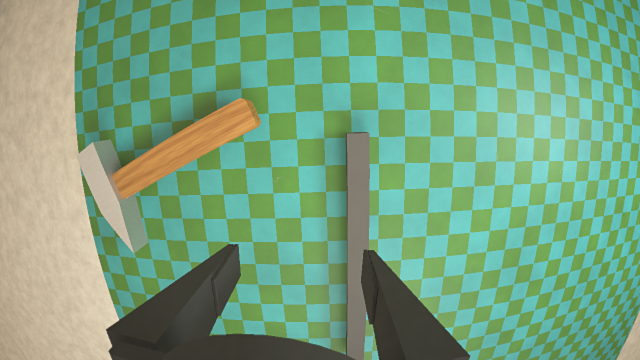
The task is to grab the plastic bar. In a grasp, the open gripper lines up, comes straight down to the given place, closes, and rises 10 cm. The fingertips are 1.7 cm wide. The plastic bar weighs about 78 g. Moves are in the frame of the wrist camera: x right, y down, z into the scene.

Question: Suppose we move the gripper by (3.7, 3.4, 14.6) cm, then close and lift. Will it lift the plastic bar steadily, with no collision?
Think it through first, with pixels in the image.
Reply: Open fingertips: (318, 256) and (379, 257)
Their height above the table: 0.7 cm
Way in: clear.
The fingers overlap it by 1.2 cm from their tips.
Width at the pads: 1.9 cm
Once gripped, the pads press on it head-on.
Weight: about 78 g
Center of mass: (357, 264), 0.7 cm horizontally from the middle of where it's gripped
The pads can hold that.
Answer: Yes

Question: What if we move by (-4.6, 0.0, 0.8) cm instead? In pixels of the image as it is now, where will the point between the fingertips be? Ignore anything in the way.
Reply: (212, 256)

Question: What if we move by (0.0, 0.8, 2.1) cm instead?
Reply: (302, 267)

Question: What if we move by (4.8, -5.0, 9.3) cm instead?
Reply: (370, 165)

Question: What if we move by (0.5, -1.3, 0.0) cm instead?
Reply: (311, 236)
